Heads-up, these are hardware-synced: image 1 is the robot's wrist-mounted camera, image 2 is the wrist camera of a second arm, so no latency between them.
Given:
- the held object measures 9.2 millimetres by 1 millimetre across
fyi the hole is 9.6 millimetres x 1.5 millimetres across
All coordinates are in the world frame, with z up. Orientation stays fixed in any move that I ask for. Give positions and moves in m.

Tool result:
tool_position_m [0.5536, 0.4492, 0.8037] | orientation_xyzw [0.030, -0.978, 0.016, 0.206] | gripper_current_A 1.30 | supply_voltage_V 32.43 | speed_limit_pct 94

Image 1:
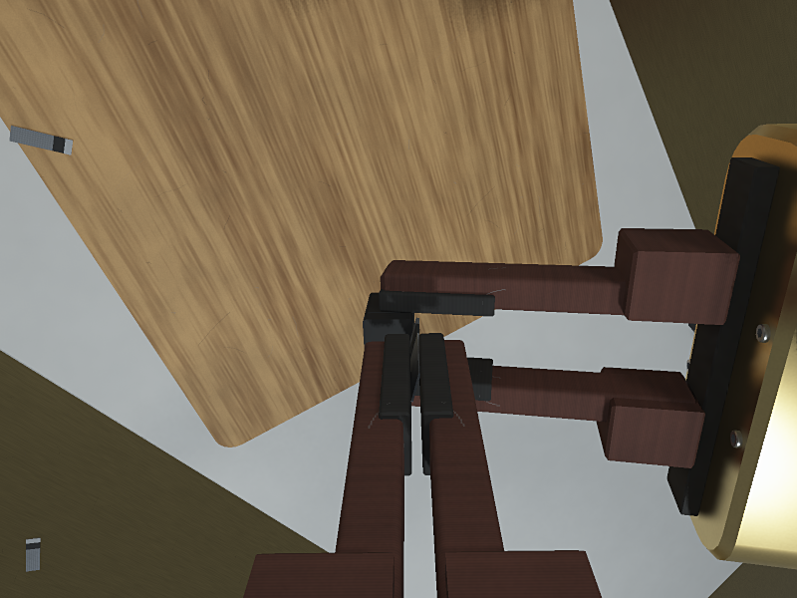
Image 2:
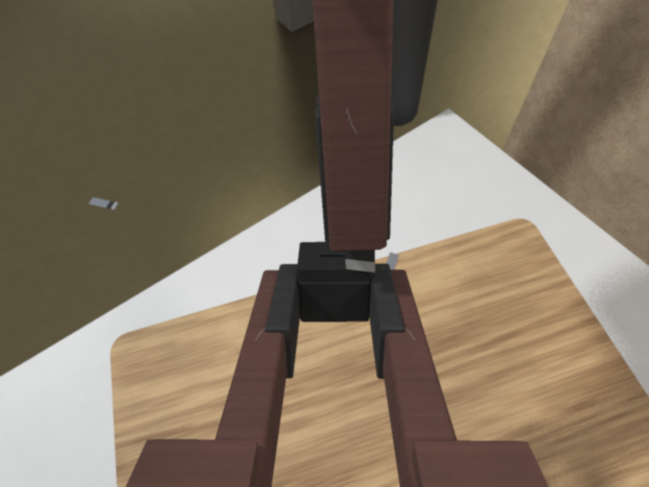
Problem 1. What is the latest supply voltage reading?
32.43 V
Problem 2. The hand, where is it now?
[0.5536, 0.4492, 0.8037]
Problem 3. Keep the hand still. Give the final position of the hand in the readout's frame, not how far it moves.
[0.5536, 0.4492, 0.8037]
